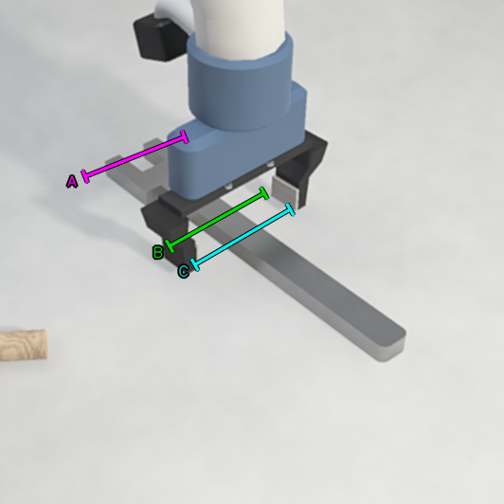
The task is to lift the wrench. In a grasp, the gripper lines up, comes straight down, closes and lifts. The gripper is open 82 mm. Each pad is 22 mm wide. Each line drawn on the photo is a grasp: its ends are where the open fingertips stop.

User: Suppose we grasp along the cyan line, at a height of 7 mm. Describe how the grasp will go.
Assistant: It's held firmly, and lifts cleanly.
